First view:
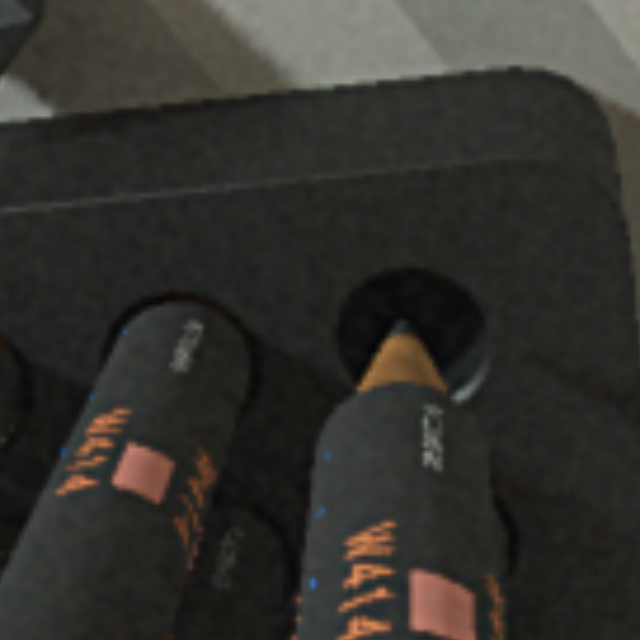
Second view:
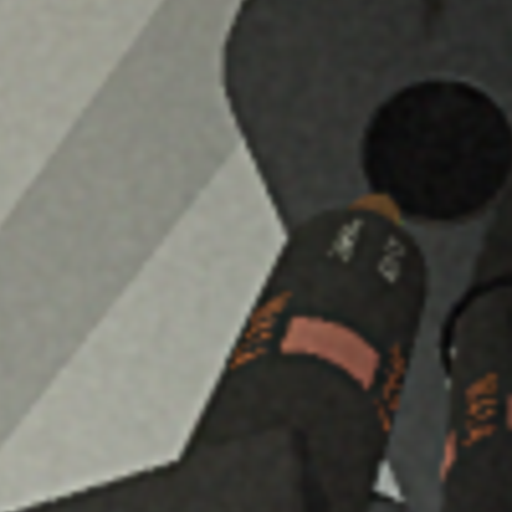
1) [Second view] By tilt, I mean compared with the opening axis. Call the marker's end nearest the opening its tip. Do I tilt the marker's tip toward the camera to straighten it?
Yes.
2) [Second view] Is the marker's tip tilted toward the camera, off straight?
No.
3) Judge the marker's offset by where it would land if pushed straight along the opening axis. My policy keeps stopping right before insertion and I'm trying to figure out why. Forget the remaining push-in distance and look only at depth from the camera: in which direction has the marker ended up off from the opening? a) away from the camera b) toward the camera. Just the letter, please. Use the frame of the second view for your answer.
a
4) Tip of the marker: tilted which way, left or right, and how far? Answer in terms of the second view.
4° to the right
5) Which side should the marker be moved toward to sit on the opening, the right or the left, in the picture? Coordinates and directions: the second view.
right
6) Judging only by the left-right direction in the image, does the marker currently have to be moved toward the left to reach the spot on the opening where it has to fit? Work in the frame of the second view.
No
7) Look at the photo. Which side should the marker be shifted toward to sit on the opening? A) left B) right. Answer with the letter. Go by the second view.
B
